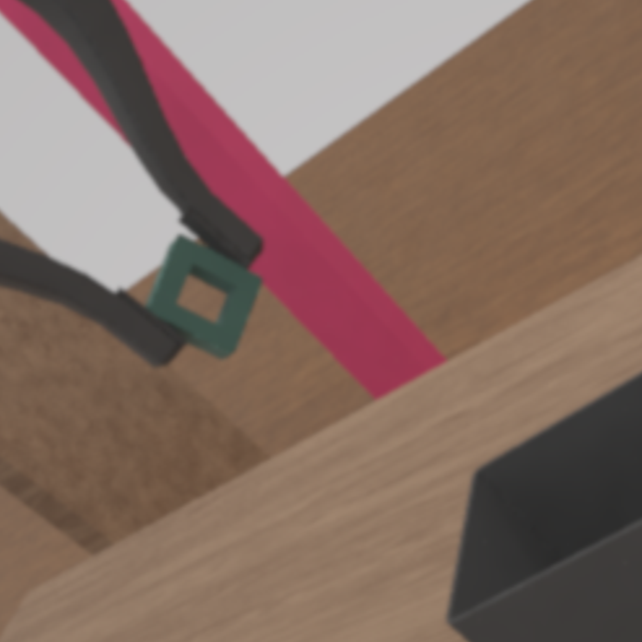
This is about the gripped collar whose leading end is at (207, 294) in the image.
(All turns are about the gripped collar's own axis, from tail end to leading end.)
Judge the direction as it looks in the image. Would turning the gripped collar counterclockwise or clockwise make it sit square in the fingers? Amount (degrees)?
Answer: Clockwise, 15.4°
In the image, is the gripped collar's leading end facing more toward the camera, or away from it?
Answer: Toward
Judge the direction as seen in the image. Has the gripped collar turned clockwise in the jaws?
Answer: No
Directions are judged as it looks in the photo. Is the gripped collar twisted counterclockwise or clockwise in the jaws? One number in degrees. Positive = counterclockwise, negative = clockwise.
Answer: 15.4
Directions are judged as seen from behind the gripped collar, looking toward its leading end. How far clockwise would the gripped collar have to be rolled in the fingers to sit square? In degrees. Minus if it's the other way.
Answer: -15.4
